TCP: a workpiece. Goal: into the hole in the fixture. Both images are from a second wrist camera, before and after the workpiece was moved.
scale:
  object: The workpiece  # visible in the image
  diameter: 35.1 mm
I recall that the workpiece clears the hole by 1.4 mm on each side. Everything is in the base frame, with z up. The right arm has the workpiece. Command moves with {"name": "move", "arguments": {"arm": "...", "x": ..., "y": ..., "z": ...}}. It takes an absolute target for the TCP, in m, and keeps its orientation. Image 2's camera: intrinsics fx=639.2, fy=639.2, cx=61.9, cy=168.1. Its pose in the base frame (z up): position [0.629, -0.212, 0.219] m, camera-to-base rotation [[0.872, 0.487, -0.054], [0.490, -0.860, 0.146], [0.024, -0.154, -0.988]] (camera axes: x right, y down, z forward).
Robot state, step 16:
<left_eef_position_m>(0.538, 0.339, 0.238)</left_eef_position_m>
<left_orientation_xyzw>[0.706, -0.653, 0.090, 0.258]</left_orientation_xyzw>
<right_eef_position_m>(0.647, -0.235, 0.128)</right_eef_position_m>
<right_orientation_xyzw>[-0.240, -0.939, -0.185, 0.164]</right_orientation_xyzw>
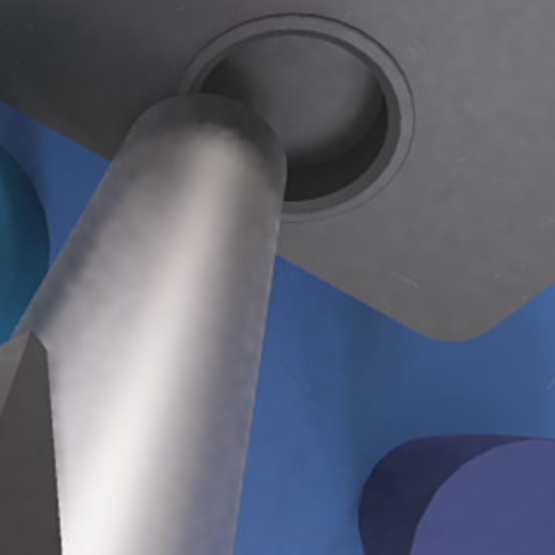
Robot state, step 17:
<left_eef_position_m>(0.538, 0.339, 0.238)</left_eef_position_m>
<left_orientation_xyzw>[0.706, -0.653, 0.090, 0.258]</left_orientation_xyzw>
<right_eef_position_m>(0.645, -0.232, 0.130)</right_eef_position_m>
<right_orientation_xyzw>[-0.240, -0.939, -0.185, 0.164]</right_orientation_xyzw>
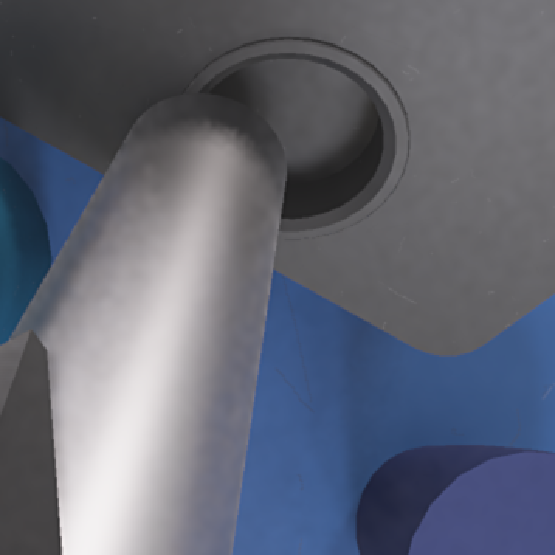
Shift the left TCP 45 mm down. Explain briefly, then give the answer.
Now at (0.538, 0.339, 0.238)
Move by (0.000, 0.000, -0.045)
x: 0.538 + 0.000 = 0.538
y: 0.339 + 0.000 = 0.339
z: 0.238 - 0.045 = 0.193
=> {"name": "move", "arguments": {"arm": "left", "x": 0.538, "y": 0.339, "z": 0.193}}

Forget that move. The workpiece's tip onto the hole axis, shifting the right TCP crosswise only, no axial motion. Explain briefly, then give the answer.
Now at (0.645, -0.232, 0.130)
Move by (0.012, 0.009, 0.009)
x: 0.645 + 0.012 = 0.657
y: -0.232 + 0.009 = -0.223
z: 0.130 + 0.009 = 0.139
=> {"name": "move", "arguments": {"arm": "right", "x": 0.657, "y": -0.223, "z": 0.139}}
